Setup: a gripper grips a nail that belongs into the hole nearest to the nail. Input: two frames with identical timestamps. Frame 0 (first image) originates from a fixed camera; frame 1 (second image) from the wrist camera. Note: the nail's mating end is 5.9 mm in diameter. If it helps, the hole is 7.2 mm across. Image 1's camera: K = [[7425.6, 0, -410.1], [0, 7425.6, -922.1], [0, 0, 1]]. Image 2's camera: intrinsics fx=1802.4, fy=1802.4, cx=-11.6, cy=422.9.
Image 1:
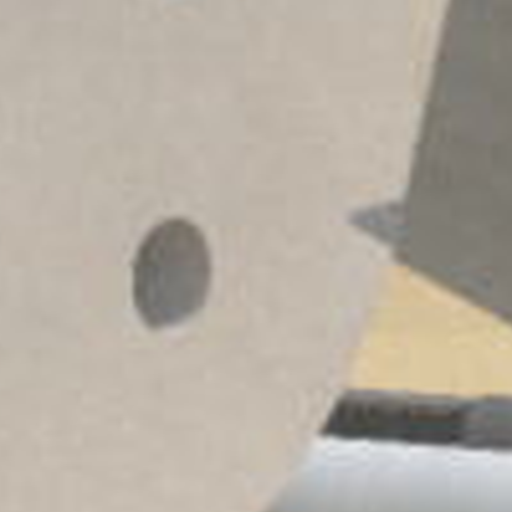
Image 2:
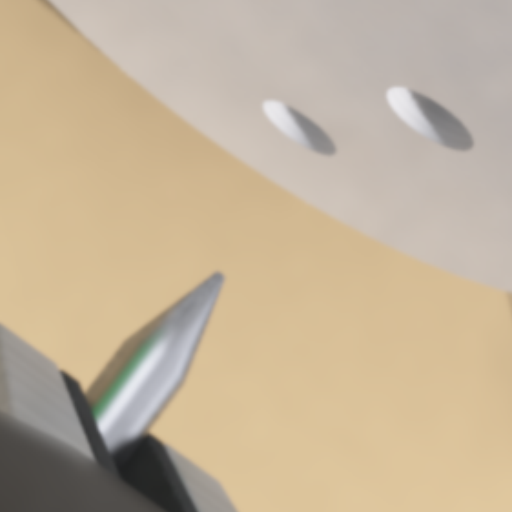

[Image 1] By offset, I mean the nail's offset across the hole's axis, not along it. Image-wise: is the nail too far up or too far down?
Too far up
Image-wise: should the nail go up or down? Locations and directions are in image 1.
Down
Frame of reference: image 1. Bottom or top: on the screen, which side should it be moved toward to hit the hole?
bottom
